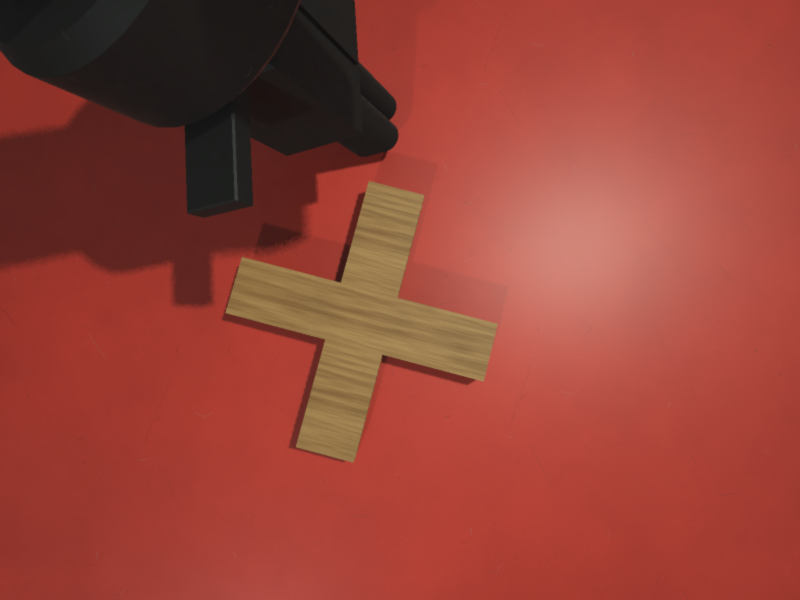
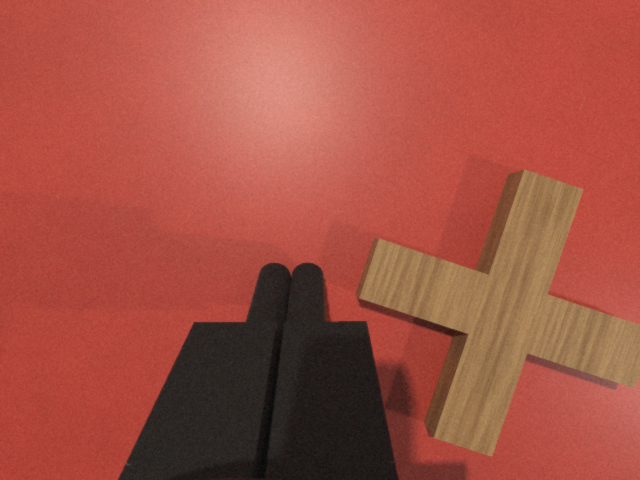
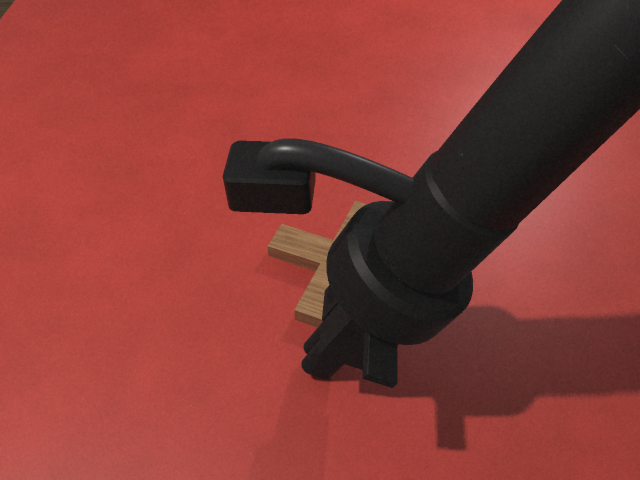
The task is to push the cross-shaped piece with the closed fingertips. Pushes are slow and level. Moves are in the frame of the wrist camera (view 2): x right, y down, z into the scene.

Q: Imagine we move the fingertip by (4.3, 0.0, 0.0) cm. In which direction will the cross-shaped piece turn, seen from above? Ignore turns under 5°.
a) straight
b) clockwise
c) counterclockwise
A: a
